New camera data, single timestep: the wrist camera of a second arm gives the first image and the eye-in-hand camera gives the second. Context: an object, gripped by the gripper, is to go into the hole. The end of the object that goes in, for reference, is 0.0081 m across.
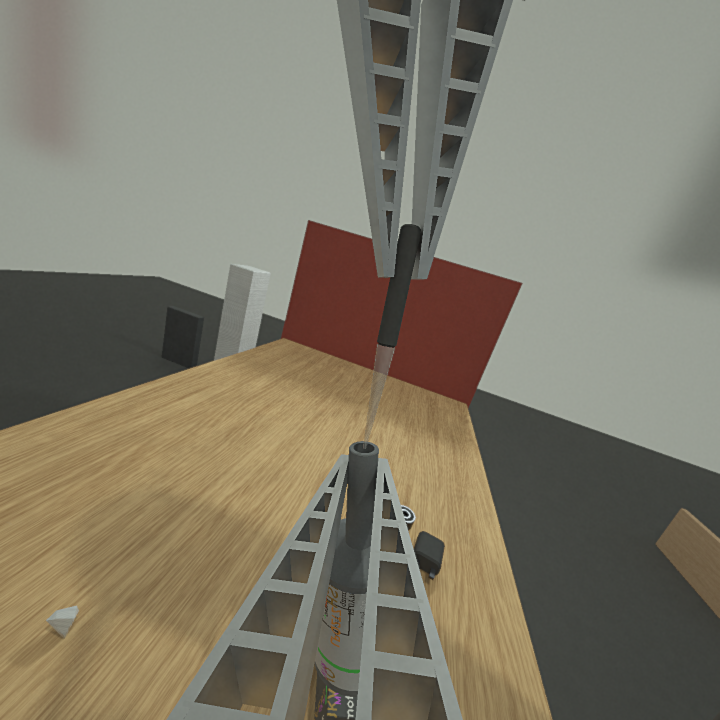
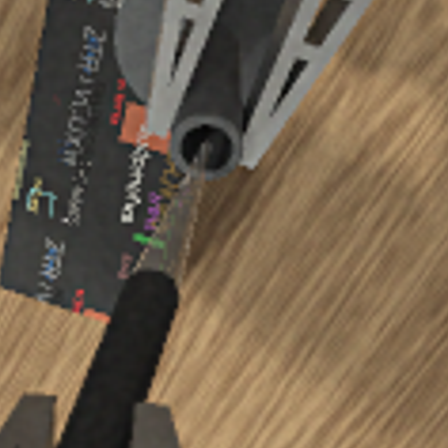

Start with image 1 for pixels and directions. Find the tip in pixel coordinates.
(364, 448)
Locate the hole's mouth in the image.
(364, 447)
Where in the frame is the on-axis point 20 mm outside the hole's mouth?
(366, 407)
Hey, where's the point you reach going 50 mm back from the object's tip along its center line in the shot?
(386, 344)
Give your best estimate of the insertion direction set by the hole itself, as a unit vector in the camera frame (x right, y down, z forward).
[-0.05, 0.98, 0.21]
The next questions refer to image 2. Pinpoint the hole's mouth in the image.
(206, 148)
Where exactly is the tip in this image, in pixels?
(206, 145)
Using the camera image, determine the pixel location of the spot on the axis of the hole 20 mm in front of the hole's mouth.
(205, 199)
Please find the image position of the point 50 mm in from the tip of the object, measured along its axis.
(151, 293)
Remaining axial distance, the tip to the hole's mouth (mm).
0 mm
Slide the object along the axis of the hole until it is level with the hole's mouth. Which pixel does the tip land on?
(206, 144)
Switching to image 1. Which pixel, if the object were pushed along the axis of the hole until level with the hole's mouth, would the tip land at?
(364, 448)
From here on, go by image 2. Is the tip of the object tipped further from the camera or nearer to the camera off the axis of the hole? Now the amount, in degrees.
nearer, 1°
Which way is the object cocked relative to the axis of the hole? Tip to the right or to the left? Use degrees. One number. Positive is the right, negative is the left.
9
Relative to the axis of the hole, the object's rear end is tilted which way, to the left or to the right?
left
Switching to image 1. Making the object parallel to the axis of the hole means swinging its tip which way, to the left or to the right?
right
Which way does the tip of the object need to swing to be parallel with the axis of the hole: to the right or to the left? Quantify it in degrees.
right, 8°
